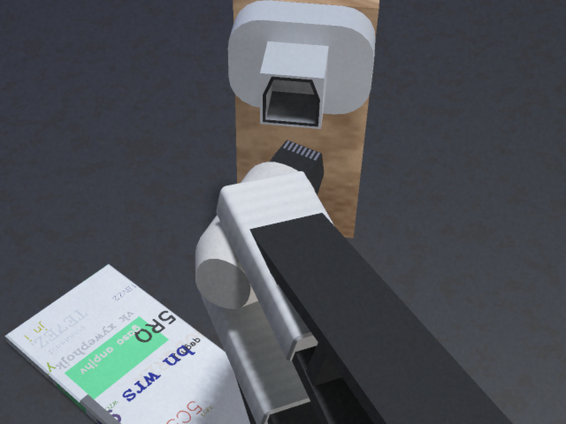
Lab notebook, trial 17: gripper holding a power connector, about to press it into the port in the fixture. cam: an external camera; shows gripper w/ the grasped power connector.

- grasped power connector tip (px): [298, 167]
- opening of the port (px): [291, 101]
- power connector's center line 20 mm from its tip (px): [269, 211]
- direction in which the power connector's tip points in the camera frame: [0.33, -0.53, 0.78]

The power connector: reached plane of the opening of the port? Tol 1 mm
no
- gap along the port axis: 0.0271 m
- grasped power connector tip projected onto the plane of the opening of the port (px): [309, 100]

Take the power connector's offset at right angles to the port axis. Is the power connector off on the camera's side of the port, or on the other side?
the camera's side

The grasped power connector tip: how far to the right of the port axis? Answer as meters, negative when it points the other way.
+0.0046

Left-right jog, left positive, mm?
4.6 mm

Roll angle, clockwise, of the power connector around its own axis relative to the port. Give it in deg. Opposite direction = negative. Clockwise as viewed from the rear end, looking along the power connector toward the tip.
+10

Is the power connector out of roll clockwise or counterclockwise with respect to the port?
clockwise

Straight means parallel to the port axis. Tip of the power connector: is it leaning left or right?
Right.

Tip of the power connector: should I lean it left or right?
Left.

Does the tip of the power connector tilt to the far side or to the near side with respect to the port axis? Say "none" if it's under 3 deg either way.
far side
